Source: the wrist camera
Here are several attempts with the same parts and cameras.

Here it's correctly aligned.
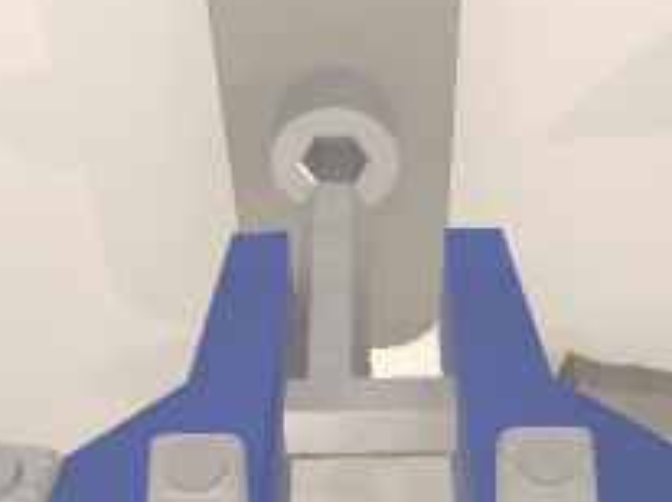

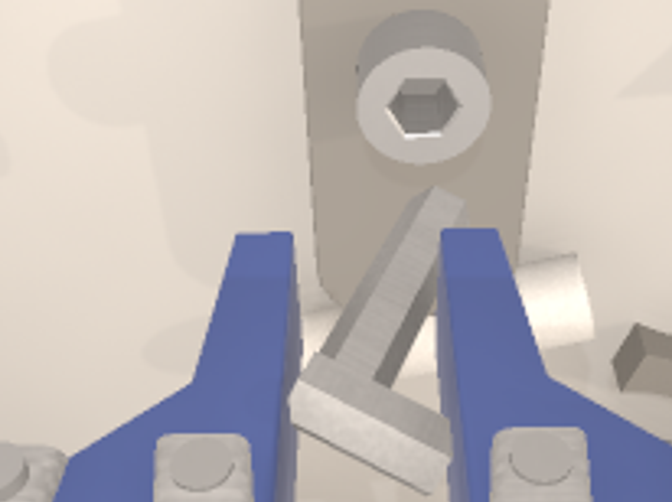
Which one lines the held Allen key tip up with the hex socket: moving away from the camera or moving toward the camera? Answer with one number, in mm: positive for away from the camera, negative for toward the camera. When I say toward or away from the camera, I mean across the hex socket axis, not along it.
-8.1
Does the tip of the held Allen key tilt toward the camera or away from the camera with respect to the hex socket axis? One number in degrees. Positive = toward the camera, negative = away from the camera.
-5
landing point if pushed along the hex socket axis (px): (435, 164)
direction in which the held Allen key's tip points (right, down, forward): [0.36, -0.61, 0.70]
